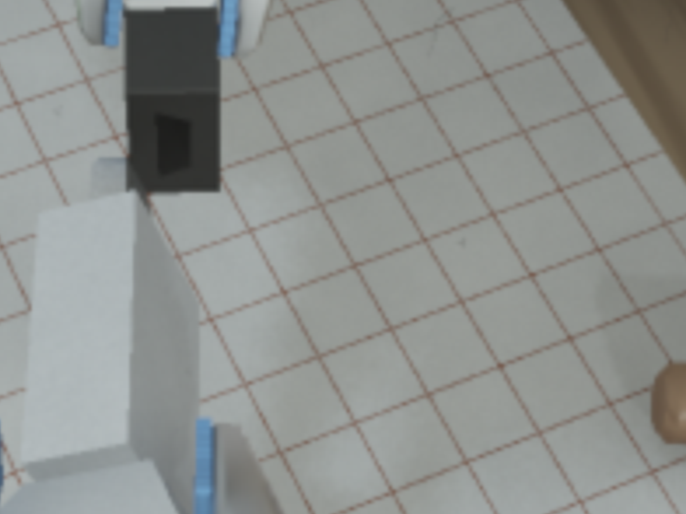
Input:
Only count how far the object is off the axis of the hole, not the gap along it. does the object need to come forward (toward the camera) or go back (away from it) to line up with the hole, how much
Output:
back, 2 mm

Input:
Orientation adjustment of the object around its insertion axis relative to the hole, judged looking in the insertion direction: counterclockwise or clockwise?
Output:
clockwise

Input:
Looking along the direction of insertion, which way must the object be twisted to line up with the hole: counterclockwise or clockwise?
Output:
clockwise

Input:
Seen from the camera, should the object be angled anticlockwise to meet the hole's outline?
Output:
No

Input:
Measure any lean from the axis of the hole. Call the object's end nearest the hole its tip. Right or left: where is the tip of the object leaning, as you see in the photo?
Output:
right

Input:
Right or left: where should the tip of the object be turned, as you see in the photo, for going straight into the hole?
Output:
left

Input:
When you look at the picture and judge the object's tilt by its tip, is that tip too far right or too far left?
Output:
The tip is too far right.

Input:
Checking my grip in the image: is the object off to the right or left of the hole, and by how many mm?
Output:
Left, 6 mm

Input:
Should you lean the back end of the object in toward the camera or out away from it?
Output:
away
